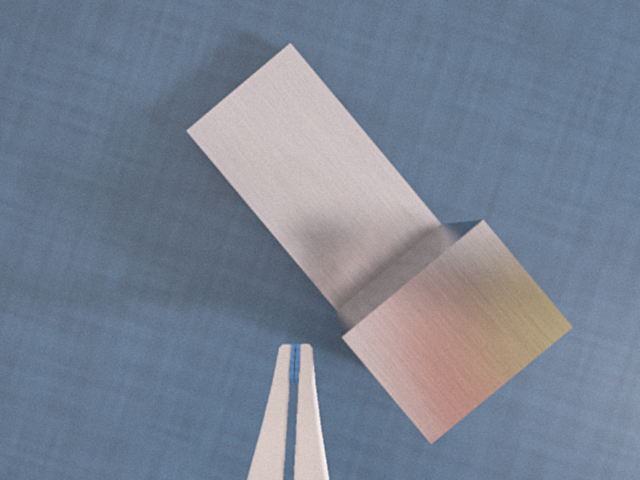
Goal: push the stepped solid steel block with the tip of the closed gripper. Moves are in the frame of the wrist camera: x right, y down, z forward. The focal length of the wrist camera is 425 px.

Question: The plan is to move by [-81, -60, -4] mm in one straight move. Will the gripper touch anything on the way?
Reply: No.

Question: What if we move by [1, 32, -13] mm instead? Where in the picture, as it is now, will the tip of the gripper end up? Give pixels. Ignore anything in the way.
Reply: [296, 451]
